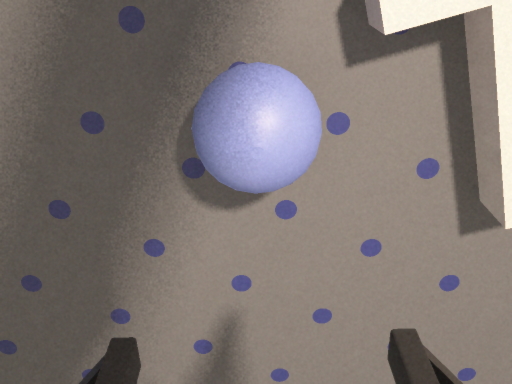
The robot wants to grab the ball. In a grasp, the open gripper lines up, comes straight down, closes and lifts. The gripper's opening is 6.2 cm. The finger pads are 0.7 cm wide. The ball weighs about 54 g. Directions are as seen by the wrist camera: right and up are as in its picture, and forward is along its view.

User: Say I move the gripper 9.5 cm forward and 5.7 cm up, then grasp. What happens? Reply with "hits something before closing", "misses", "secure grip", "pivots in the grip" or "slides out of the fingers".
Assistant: secure grip

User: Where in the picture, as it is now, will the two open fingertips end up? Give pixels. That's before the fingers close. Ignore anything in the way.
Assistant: (190, 153) and (331, 148)

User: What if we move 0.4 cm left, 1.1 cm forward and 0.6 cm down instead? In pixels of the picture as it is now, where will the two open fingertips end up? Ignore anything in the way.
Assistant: (132, 359) and (361, 352)

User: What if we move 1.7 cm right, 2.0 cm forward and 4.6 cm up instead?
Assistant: (214, 171) and (429, 164)

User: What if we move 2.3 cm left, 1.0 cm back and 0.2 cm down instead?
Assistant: (28, 376) and (300, 368)

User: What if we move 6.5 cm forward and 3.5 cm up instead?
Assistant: (179, 205) and (342, 199)

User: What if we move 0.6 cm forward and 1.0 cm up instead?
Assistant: (144, 304) and (382, 297)

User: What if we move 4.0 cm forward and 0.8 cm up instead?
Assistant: (167, 289) and (356, 283)

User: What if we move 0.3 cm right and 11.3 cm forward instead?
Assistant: (200, 275) and (330, 271)

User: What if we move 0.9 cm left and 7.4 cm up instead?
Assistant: (104, 52) and (353, 44)
